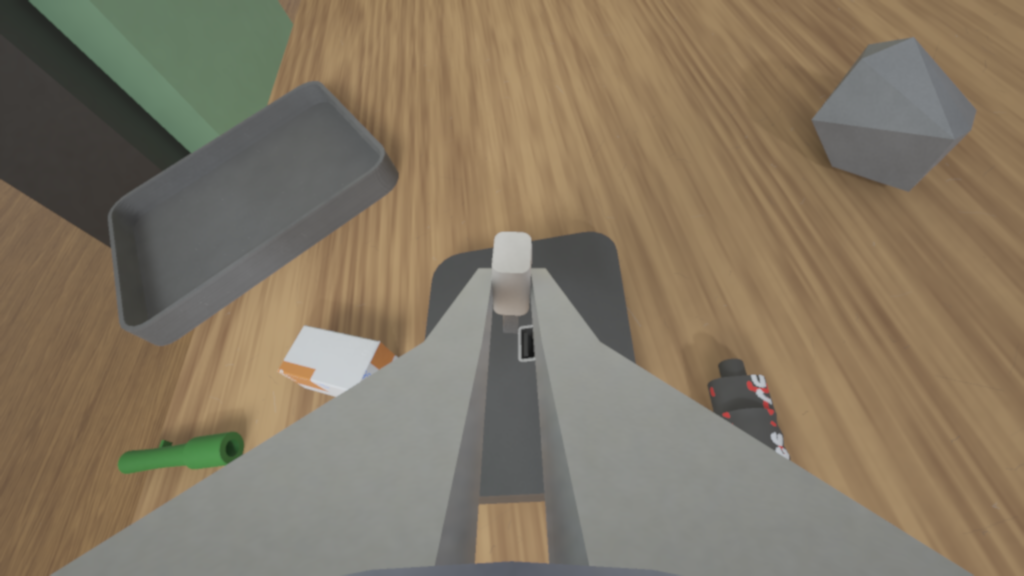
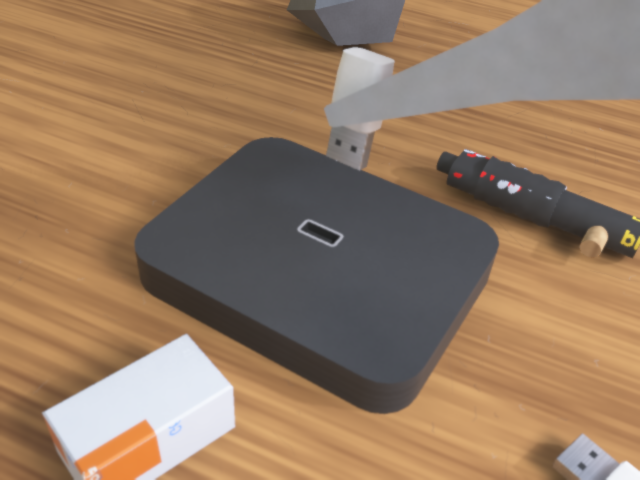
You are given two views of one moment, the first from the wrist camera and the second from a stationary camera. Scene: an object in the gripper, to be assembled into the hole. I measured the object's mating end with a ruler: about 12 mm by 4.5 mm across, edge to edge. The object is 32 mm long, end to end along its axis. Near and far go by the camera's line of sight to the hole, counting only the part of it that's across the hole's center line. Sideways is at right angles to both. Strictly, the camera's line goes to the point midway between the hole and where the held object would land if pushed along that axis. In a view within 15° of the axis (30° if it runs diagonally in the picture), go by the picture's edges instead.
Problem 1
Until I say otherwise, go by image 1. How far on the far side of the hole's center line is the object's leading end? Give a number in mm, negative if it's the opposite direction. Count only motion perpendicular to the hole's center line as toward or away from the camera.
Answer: -6.1

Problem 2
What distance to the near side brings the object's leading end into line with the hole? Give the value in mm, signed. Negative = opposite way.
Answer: -6.1

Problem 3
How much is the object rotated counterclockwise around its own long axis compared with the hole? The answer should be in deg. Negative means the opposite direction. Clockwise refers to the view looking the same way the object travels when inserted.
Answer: -3

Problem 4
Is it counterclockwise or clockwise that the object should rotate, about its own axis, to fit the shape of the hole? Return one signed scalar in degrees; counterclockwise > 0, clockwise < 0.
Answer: +3

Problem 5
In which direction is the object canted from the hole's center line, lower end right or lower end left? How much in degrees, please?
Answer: left, 14°

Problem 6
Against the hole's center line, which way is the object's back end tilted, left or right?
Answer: right

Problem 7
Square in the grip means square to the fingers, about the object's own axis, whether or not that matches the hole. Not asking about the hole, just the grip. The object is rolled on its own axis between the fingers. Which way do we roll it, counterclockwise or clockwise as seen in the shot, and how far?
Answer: Counterclockwise, 3°
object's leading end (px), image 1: (512, 316)
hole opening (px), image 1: (527, 343)
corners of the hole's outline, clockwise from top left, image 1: (520, 328), (534, 327), (535, 358), (520, 359)
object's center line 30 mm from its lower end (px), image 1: (512, 256)
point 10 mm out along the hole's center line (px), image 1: (521, 330)
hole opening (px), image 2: (320, 232)
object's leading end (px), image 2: (346, 161)
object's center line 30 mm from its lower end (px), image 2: (367, 62)
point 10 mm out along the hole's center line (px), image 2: (322, 209)
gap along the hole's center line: 30.0 mm
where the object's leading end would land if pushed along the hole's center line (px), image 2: (338, 236)
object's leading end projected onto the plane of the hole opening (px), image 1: (533, 356)
